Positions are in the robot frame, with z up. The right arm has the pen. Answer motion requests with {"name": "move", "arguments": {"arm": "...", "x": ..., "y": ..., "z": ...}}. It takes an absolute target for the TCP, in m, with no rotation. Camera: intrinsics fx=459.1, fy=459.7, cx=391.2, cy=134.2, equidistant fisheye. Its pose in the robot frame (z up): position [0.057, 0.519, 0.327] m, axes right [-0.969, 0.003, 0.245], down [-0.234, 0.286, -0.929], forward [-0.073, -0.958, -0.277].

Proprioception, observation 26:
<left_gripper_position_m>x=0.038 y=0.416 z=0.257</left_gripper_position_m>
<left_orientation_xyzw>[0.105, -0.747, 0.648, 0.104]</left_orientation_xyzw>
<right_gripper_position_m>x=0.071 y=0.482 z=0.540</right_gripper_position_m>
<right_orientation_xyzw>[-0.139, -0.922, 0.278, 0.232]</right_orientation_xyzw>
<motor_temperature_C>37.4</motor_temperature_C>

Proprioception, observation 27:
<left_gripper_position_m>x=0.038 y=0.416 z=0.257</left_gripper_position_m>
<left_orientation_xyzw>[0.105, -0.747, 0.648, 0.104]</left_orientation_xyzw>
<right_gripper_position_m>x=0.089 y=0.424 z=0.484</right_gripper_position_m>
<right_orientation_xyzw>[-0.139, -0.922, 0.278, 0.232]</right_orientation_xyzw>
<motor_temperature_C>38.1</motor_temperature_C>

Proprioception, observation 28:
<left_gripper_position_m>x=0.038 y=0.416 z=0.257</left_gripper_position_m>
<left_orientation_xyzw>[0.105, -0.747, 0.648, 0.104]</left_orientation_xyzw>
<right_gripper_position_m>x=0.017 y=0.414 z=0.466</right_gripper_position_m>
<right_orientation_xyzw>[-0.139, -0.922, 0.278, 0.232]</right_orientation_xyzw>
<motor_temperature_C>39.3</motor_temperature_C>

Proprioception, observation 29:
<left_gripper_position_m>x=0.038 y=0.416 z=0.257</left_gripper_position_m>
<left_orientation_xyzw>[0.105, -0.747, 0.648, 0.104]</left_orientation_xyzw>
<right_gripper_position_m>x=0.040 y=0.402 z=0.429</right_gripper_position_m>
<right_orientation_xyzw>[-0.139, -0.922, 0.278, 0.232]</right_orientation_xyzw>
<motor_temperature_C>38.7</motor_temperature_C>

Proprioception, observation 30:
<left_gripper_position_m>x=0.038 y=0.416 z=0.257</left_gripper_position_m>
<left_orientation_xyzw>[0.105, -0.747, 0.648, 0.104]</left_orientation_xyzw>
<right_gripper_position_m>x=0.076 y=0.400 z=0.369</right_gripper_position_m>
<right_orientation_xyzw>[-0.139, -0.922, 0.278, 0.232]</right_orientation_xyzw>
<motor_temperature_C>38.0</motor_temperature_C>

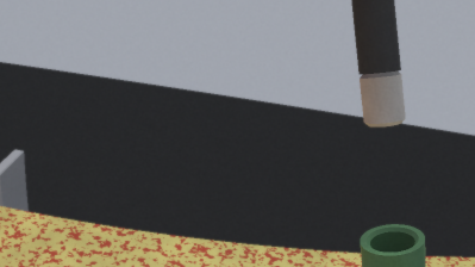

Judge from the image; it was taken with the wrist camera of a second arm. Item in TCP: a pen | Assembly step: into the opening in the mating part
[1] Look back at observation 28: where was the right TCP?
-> x=0.017 y=0.414 z=0.466

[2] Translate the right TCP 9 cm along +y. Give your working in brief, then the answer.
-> Now at x=0.076 y=0.400 z=0.369
Move by x=0.000 y=0.090 z=0.000
x: 0.076 + 0.000 = 0.076
y: 0.400 + 0.090 = 0.490
z: 0.369 + 0.000 = 0.369
Final answer: {"name": "move", "arguments": {"arm": "right", "x": 0.076, "y": 0.490, "z": 0.369}}

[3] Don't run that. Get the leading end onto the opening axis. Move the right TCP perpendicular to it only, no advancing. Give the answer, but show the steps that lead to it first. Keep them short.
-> Now at x=0.076 y=0.400 z=0.369
Move by x=0.000 y=0.003 z=0.000
x: 0.076 + 0.000 = 0.076
y: 0.400 + 0.003 = 0.403
z: 0.369 + 0.000 = 0.369
Final answer: {"name": "move", "arguments": {"arm": "right", "x": 0.076, "y": 0.403, "z": 0.369}}
